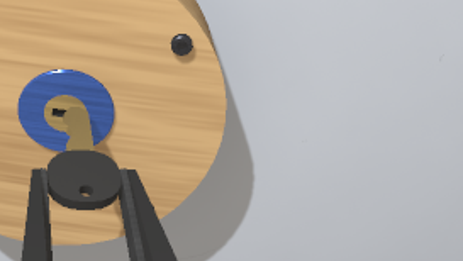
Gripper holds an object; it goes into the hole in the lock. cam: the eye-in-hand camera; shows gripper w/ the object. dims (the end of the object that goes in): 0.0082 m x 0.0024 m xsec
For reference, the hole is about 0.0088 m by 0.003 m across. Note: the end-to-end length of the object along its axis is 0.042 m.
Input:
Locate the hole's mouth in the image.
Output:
(65, 113)
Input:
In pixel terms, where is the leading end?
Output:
(74, 109)
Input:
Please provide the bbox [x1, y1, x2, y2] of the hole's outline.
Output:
[51, 108, 79, 119]
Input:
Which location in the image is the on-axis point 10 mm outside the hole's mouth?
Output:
(62, 131)
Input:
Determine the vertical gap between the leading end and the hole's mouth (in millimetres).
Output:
0.5 mm
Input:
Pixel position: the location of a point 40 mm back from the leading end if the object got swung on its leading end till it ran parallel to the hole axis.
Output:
(60, 188)
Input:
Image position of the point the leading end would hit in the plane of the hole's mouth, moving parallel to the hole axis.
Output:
(74, 108)
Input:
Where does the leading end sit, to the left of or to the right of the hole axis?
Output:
Right
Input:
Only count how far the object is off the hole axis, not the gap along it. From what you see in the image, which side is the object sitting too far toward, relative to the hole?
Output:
The right
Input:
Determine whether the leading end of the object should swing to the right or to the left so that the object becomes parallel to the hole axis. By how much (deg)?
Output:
Right, 11°
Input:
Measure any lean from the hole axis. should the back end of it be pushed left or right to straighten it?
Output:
left
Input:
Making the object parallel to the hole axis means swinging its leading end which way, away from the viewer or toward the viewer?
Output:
Away
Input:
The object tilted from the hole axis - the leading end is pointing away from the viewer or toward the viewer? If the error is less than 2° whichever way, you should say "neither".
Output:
Toward
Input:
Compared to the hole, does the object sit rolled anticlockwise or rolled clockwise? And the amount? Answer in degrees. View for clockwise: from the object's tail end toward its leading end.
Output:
Anticlockwise, 1°
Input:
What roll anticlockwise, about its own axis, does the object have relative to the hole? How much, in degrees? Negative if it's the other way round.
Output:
1
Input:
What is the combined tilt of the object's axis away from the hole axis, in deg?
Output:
12°
